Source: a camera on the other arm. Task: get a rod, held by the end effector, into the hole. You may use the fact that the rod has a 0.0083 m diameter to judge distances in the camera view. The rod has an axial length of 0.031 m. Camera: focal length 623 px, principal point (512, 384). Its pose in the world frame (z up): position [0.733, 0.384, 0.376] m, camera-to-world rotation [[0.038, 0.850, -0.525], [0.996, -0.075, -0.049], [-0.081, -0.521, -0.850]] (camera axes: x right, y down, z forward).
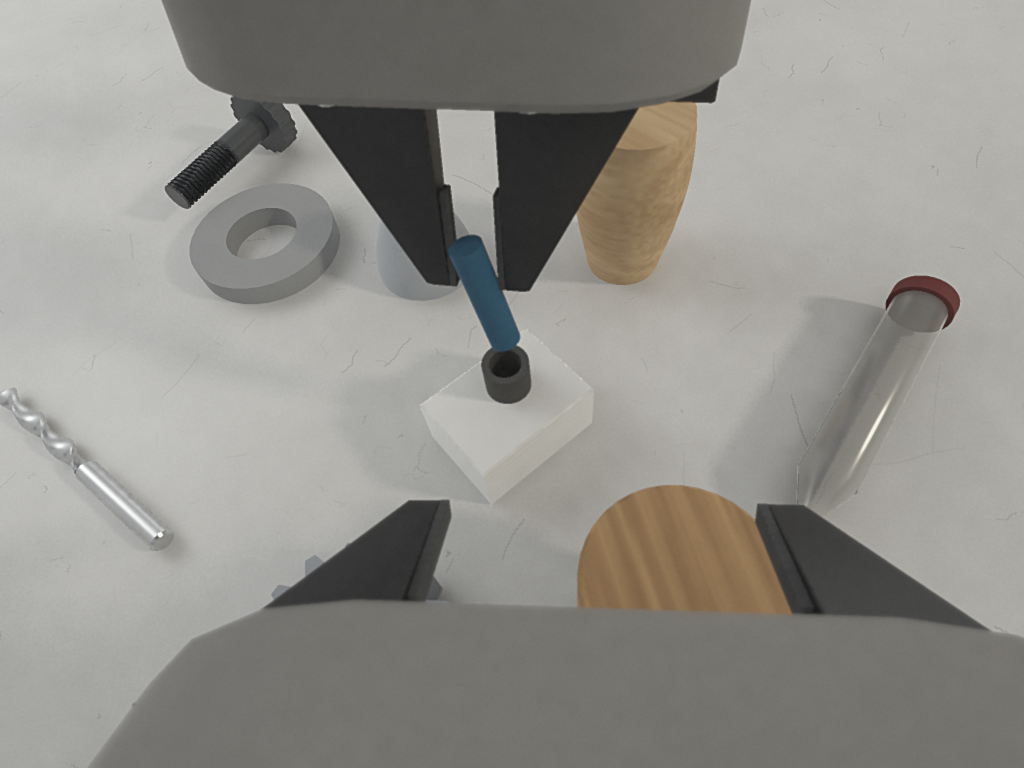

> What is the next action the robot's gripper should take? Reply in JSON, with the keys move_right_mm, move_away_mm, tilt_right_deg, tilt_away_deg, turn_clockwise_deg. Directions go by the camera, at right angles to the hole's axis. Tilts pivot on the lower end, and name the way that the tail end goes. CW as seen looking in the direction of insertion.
{"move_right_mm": -1.1, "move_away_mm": 0.2, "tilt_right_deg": 11, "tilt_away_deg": -13, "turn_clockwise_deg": 0}

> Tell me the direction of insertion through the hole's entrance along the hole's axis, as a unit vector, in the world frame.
[0.00, 0.00, -1.00]

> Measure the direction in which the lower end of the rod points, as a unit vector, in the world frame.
[0.20, 0.21, -0.96]

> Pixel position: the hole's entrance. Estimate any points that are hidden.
(505, 363)

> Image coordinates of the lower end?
(505, 339)

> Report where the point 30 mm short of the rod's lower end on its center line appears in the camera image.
(466, 248)

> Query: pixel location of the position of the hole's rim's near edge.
(507, 377)

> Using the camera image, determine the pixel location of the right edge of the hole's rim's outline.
(521, 360)

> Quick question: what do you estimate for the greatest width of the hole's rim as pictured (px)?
33 px

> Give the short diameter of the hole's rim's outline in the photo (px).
27 px

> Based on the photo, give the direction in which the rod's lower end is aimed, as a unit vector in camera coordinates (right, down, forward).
[0.29, 0.65, 0.70]

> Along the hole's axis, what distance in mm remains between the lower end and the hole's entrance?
11 mm

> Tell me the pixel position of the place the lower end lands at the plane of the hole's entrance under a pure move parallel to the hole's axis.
(509, 363)
